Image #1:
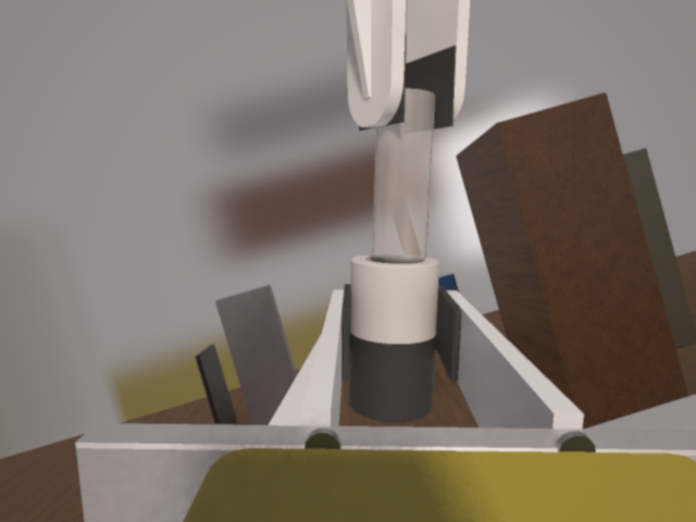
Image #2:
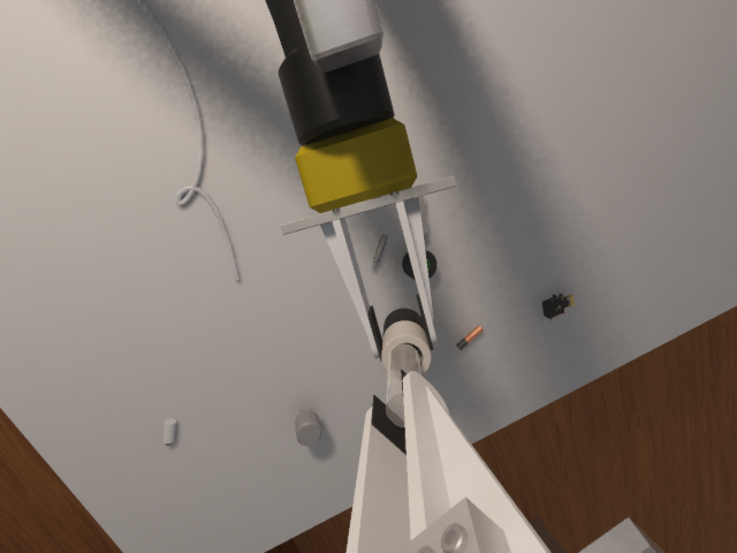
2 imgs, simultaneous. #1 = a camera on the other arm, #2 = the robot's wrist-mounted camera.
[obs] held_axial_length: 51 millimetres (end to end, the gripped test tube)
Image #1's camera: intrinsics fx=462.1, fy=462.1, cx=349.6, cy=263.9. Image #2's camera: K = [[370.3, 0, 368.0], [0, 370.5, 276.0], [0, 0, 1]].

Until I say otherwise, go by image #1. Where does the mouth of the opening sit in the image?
[394, 259]
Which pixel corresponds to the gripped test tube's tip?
[398, 259]
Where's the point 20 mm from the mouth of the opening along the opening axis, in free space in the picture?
[396, 197]
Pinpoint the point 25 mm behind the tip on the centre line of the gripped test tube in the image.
[402, 180]
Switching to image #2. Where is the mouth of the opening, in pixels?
[406, 358]
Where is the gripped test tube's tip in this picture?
[403, 357]
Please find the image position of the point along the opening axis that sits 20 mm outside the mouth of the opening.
[407, 375]
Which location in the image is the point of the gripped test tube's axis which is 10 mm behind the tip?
[403, 365]
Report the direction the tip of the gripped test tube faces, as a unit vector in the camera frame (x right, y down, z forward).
[0.07, -0.25, 0.96]
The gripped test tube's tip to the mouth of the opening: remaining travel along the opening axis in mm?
0.4 mm
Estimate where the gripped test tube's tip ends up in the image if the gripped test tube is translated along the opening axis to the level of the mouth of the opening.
[403, 356]
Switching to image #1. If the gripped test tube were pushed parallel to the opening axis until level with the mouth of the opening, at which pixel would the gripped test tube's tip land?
[398, 260]
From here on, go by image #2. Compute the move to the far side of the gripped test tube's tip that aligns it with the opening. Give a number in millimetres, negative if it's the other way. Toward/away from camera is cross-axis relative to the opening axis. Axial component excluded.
1.1
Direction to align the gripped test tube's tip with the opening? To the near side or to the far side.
Far side
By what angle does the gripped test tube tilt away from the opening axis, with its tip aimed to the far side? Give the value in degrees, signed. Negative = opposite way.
-1.5
